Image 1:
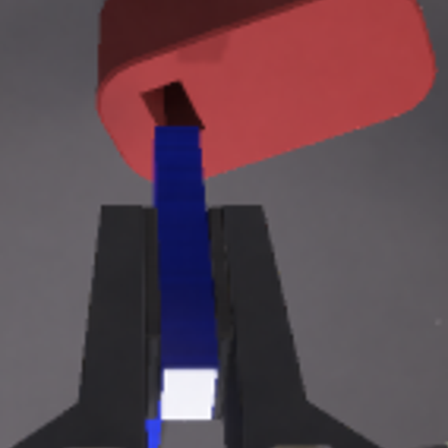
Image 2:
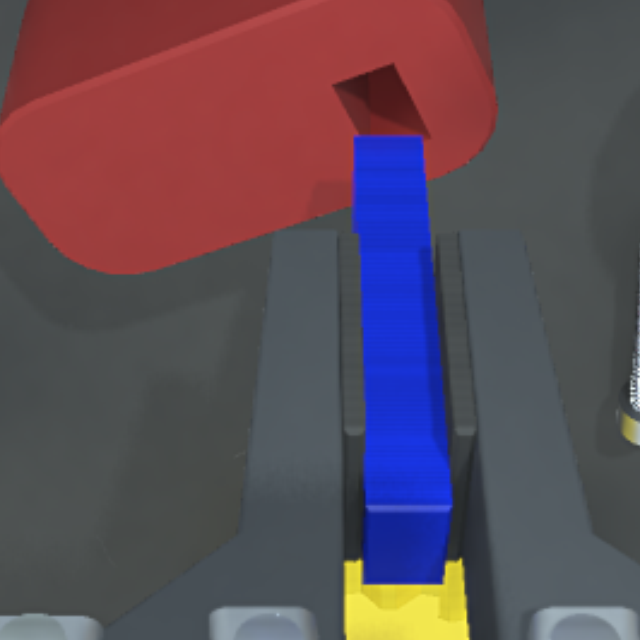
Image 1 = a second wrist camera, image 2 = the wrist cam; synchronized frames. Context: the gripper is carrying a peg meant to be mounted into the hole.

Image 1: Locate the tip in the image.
[175, 152]
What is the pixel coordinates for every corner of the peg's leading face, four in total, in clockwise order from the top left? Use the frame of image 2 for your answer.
[353, 134], [422, 134], [416, 214], [351, 214]
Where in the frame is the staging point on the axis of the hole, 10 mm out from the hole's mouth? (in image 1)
[175, 153]
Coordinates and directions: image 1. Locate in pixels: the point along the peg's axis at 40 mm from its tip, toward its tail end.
[187, 370]
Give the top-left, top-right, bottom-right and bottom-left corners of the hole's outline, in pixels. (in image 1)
[139, 93], [180, 79], [205, 129], [166, 142]
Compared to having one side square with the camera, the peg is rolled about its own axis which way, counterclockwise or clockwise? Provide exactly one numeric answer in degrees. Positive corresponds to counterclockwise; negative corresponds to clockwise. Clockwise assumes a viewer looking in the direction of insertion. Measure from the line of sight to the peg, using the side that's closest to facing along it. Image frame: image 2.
-4
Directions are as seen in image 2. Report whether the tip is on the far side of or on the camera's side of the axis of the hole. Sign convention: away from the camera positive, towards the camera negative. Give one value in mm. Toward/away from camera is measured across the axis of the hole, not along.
0.0
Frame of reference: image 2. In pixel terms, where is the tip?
[386, 175]
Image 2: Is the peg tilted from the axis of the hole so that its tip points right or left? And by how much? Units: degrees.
0°
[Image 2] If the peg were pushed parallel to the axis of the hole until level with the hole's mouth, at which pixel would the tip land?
[382, 111]
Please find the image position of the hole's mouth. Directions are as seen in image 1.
[173, 111]
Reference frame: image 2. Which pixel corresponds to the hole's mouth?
[382, 112]
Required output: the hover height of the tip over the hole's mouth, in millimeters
9.8 mm
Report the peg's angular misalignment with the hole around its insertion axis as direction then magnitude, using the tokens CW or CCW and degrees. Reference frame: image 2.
CW 24
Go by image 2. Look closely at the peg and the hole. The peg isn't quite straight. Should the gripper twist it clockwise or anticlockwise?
anticlockwise
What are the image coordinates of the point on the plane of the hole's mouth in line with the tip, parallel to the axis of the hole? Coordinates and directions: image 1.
[172, 111]
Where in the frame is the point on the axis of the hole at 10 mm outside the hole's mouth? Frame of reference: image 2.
[386, 176]
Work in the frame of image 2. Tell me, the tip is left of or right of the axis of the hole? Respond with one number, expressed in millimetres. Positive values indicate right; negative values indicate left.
0.0
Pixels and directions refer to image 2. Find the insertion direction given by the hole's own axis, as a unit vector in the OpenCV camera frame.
[0.00, -0.70, 0.71]
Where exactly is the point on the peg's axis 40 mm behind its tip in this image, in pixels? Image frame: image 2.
[403, 510]
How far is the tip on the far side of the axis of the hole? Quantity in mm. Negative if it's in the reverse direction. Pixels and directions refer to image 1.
0.0
